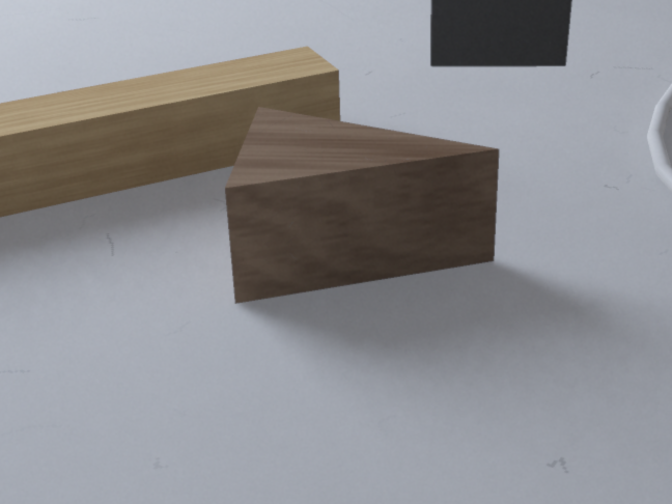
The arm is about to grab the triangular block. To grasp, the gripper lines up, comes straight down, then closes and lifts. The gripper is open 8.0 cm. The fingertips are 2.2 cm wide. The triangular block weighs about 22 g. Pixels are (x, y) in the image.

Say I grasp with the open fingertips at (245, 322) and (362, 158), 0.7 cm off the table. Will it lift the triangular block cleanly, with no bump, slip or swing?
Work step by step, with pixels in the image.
Way in: clear.
The fingers overlap it by 2.2 cm from their tips.
Width at the pads: 4.0 cm
Once gripped, the pads press on it about 5° from head-on.
Weight: about 22 g
Center of mass: (329, 202), 0.7 cm horizontally from the middle of where it's gripped
The pads can hold that.
Answer: Yes.
